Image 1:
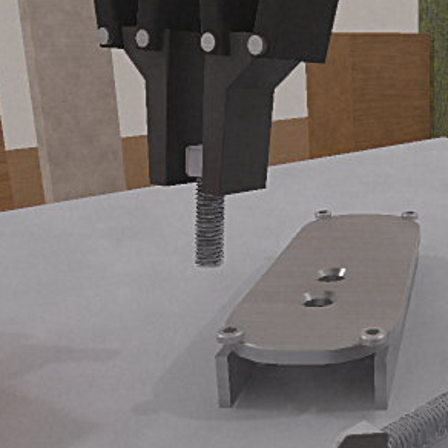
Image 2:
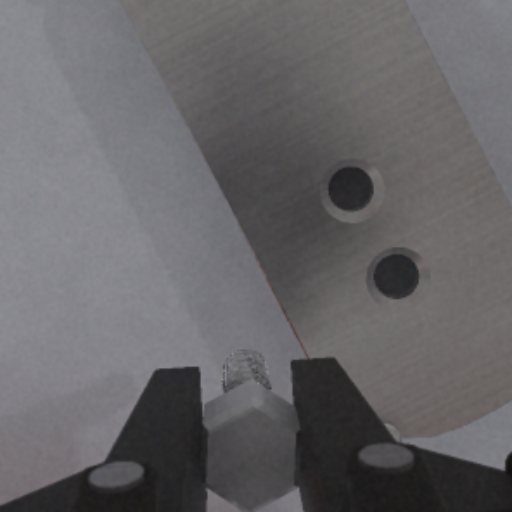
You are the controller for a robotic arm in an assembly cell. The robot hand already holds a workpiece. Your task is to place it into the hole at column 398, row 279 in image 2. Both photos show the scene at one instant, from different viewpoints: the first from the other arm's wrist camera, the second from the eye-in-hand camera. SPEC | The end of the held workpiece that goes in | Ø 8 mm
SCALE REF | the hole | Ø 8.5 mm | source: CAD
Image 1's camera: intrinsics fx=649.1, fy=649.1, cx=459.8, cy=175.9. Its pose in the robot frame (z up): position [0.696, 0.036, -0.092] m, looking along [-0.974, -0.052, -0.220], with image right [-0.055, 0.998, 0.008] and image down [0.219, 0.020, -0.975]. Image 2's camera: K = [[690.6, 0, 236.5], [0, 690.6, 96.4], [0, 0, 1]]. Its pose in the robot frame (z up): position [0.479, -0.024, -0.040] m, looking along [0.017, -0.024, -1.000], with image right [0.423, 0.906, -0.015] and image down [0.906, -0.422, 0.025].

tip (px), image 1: (209, 264)
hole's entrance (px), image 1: (318, 298)
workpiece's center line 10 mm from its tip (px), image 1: (209, 230)
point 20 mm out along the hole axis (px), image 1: (315, 231)
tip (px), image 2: (245, 370)
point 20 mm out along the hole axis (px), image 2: (426, 316)
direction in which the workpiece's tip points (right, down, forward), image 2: [-0.01, 0.07, 1.00]
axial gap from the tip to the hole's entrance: 9.5 mm
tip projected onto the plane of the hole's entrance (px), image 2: (245, 349)
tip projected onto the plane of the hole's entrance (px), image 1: (211, 295)
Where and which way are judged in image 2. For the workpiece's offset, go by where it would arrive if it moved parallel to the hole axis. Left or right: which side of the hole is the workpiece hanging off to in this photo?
left
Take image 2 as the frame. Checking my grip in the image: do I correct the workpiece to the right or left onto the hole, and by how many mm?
Right, 31.0 mm
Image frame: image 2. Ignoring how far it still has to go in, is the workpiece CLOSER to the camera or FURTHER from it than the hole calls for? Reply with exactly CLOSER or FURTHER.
FURTHER
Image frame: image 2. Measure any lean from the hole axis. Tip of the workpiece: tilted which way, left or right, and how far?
3° to the left
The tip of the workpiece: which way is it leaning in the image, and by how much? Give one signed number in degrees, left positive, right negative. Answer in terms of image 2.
3°
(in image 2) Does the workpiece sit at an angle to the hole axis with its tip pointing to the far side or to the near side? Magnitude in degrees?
5° to the far side
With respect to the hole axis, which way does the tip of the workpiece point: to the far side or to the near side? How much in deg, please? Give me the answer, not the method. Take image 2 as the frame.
5° to the far side
